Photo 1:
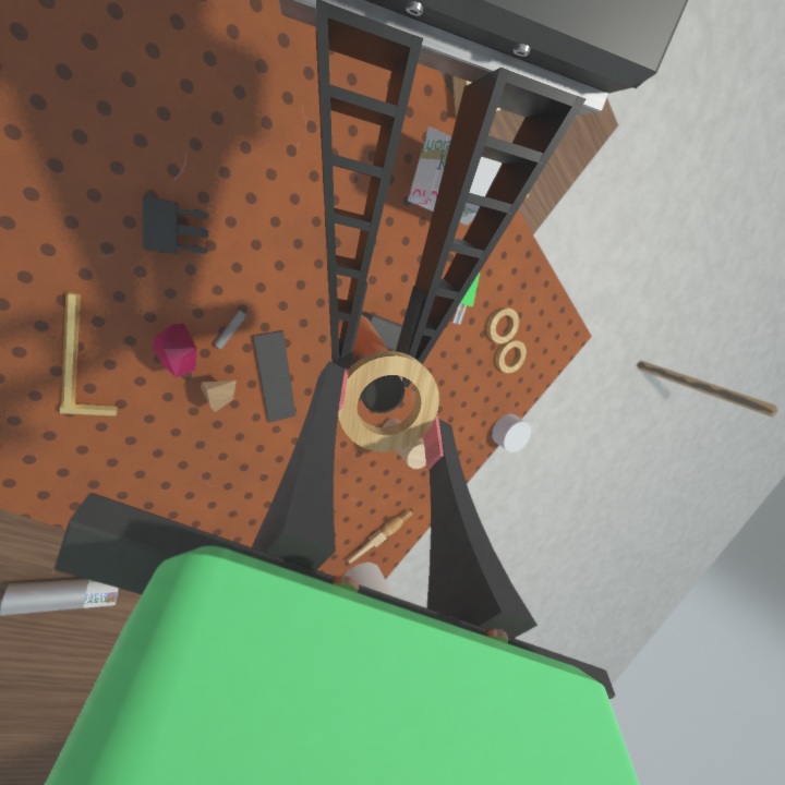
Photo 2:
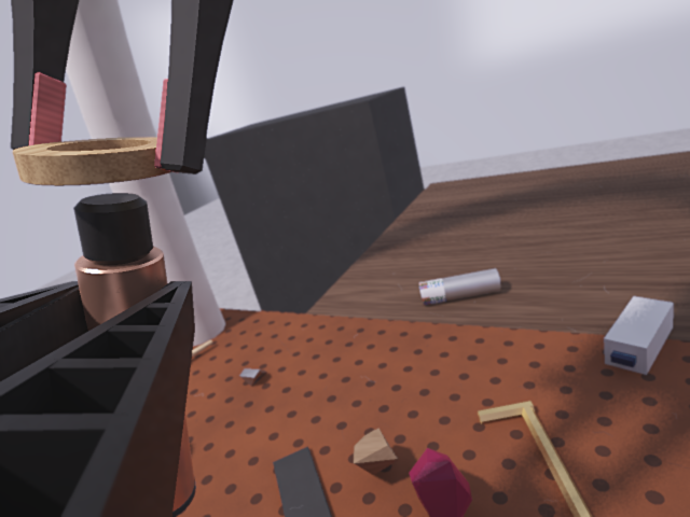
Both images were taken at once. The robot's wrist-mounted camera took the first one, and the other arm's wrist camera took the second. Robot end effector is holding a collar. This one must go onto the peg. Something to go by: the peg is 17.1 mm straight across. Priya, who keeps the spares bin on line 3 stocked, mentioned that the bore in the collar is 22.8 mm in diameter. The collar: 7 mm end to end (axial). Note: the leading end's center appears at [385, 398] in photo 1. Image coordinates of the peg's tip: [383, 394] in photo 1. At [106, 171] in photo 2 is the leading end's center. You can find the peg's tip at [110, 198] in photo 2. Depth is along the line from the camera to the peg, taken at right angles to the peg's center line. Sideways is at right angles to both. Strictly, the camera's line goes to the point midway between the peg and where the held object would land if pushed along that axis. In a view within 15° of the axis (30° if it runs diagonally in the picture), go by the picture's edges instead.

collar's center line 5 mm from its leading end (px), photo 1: [388, 404]
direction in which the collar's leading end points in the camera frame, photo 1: [-0.21, -0.35, 0.91]
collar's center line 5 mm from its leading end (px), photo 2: [102, 151]
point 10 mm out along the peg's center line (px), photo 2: [103, 159]
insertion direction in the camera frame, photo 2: [-0.02, 0.94, 0.35]
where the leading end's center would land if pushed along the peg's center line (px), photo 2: [111, 199]
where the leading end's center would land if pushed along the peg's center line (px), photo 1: [382, 391]
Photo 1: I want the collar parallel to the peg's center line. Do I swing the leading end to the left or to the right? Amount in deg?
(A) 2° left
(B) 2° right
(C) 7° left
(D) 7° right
B
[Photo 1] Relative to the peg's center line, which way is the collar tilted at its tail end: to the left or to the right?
right
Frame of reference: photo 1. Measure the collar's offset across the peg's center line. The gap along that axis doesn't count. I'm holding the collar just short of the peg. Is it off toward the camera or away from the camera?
It's off toward the camera.
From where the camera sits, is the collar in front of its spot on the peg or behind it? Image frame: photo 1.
in front
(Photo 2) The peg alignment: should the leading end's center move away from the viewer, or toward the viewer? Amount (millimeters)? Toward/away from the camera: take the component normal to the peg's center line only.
away, 1 mm
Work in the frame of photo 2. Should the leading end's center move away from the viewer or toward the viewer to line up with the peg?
away
